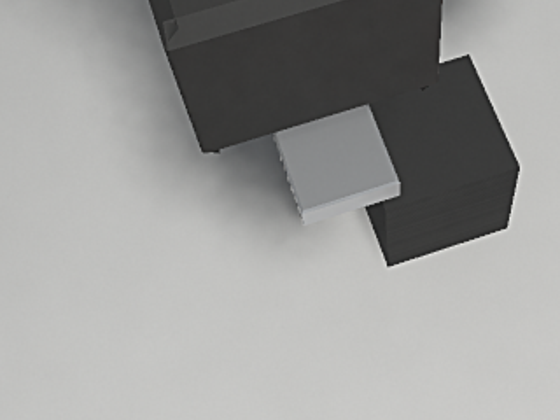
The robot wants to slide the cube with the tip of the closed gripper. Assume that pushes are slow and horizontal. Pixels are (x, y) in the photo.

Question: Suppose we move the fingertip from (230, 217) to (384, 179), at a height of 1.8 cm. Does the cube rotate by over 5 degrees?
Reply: No.
